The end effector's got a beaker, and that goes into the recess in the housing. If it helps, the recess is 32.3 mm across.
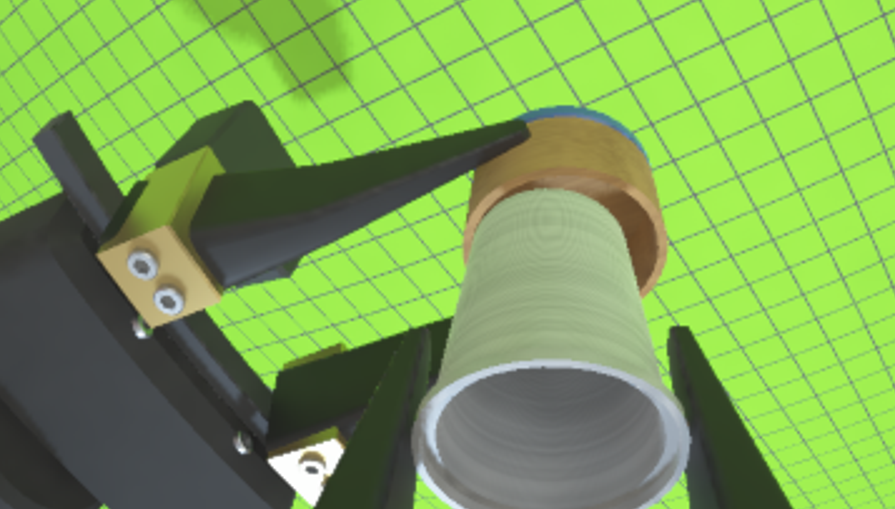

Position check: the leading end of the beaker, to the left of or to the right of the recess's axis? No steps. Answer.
left
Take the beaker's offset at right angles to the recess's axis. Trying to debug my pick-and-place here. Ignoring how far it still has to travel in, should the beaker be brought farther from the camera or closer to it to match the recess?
Farther
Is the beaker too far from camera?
No
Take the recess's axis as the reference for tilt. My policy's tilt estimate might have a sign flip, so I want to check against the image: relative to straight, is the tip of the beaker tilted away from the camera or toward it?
The tip is tilted away from the camera.
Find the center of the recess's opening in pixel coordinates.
(565, 253)
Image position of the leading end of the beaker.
(549, 254)
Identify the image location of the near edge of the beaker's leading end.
(547, 188)
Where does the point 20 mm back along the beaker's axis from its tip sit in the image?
(549, 336)
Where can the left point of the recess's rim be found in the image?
(472, 255)
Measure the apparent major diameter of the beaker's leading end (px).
154
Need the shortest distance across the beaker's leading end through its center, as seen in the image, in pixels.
124
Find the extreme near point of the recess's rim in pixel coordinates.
(563, 175)
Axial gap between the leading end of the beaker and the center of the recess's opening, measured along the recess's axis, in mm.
10.4 mm
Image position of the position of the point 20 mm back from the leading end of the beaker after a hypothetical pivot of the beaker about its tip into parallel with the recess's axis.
(550, 342)
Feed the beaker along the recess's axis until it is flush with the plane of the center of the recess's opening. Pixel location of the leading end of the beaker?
(548, 217)
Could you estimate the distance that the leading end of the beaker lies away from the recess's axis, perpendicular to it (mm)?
8.3
